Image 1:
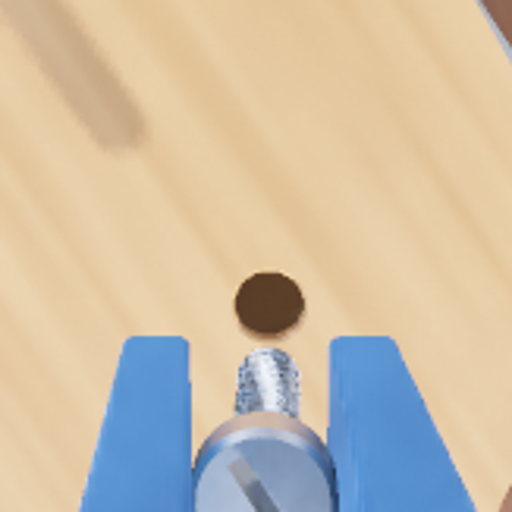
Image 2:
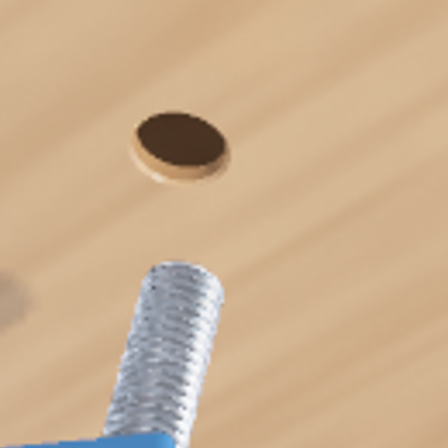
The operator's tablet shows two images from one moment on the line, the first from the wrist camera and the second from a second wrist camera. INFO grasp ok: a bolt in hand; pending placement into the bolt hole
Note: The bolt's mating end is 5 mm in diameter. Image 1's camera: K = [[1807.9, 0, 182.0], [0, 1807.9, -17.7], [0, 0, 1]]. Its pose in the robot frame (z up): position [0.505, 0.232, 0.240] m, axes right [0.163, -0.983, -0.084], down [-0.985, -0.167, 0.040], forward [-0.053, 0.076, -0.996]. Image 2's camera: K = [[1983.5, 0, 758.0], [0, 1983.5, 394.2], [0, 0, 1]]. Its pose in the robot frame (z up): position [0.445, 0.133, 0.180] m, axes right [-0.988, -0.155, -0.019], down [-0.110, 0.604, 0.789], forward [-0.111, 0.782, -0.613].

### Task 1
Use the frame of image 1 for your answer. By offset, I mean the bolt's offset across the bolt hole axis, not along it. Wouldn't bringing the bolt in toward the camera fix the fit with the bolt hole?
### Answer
Yes

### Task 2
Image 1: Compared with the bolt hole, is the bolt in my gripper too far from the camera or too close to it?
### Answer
It's too far from the camera.

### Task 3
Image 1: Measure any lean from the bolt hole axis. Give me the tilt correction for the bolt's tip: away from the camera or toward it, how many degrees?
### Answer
Toward the camera, 4°

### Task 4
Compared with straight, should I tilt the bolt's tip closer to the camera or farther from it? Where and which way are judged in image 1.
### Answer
Closer to the camera.
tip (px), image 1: (269, 376)
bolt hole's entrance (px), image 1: (269, 306)
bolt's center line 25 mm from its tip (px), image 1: (264, 480)
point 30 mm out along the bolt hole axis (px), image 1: (279, 439)
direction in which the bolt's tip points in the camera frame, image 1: [0.06, -0.05, 1.00]
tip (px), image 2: (184, 285)
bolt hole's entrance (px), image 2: (179, 150)
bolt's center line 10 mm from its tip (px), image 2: (153, 409)
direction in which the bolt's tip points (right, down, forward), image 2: [0.00, -0.77, 0.63]
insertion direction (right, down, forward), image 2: [-0.07, -0.75, 0.66]
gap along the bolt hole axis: 12.4 mm
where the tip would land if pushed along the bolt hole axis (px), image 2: (207, 152)
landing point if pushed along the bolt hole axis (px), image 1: (265, 326)

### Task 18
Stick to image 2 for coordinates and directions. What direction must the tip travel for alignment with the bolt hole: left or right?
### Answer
left
